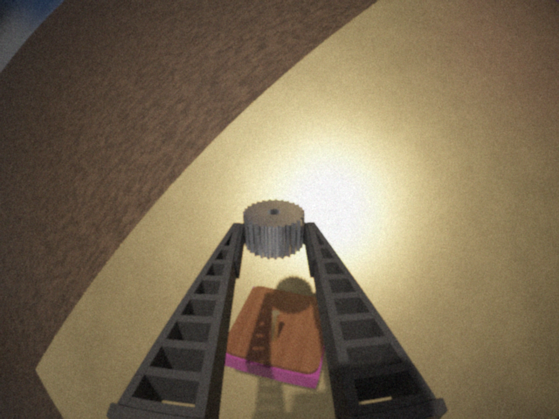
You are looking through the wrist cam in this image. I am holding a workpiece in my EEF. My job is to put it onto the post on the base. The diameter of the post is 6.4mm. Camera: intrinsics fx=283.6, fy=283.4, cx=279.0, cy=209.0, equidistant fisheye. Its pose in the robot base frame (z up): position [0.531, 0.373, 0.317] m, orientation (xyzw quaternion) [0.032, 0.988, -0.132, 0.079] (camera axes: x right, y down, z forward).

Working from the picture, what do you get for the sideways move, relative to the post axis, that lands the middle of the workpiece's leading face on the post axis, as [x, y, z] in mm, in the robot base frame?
[-2.9, -6.2, -7.8]
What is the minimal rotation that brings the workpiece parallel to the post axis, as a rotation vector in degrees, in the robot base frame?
[0, -2, -2]
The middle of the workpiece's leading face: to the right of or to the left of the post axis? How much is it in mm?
4 mm left
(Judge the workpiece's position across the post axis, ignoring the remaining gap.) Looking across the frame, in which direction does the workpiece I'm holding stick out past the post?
To the left.
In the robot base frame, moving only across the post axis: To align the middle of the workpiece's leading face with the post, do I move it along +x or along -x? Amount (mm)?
3 mm -x
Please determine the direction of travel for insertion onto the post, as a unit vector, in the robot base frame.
[0.19, 0.73, -0.65]
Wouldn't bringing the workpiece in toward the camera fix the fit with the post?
No
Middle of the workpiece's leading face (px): (274,242)
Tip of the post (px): (275,312)
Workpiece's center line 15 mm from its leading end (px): (274,222)
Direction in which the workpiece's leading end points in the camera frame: [0.00, 0.89, 0.45]
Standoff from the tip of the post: 78 mm
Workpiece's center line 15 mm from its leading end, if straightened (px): (275,222)
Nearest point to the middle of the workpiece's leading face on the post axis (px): (280,234)
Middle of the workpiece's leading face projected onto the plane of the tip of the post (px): (270,321)
